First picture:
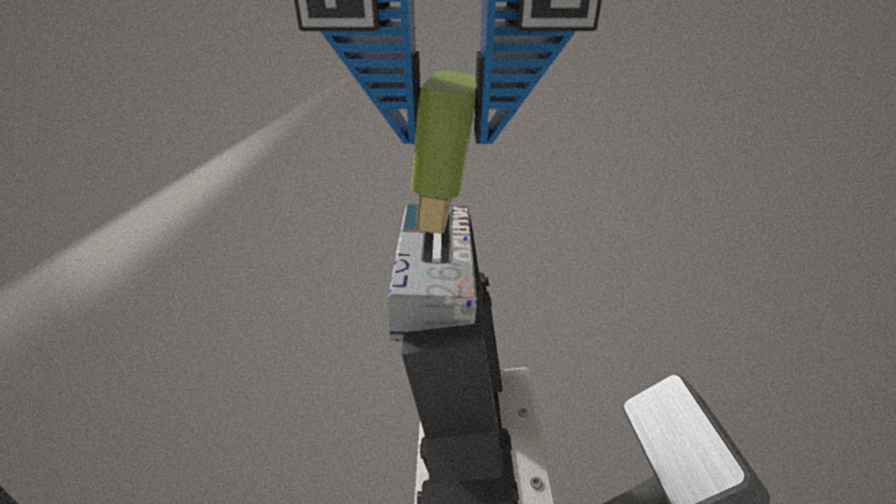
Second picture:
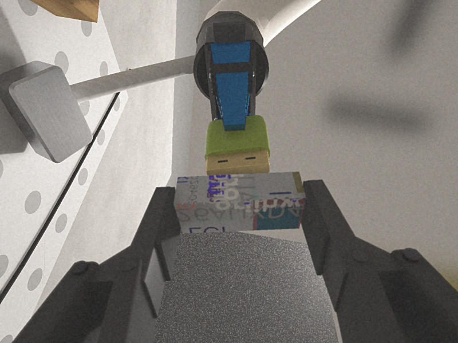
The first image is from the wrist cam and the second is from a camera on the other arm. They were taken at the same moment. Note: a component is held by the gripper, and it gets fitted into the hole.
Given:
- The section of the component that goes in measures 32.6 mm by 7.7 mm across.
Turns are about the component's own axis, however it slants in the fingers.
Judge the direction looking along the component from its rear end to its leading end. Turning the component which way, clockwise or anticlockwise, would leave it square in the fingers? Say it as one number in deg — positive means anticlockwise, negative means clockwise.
6
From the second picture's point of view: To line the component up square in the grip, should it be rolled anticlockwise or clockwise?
Clockwise
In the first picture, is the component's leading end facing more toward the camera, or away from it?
Away
